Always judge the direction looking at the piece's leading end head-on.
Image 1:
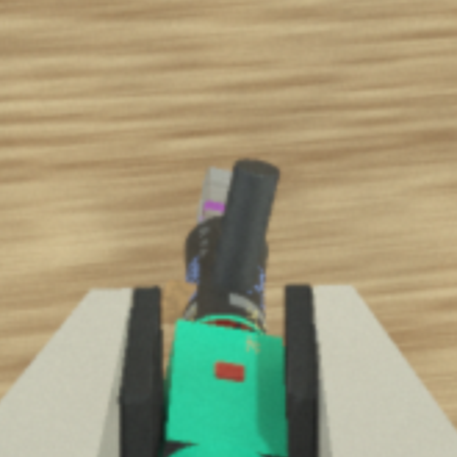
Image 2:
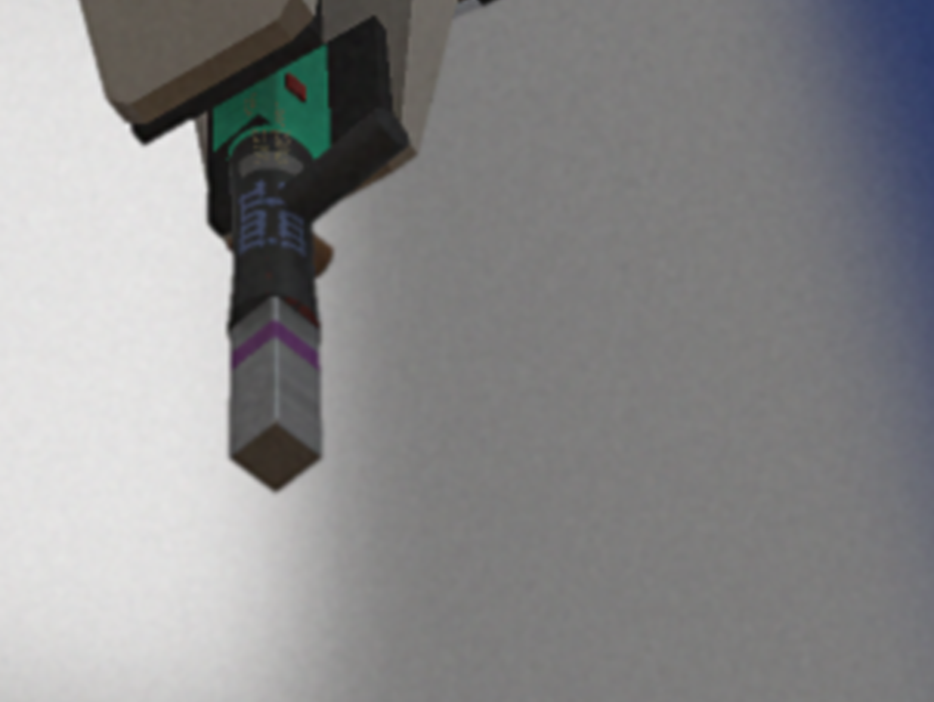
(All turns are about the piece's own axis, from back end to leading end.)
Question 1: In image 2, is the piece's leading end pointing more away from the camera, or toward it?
toward

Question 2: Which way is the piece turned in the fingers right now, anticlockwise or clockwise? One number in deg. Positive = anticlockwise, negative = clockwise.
12

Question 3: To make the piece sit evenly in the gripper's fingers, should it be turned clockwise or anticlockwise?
clockwise
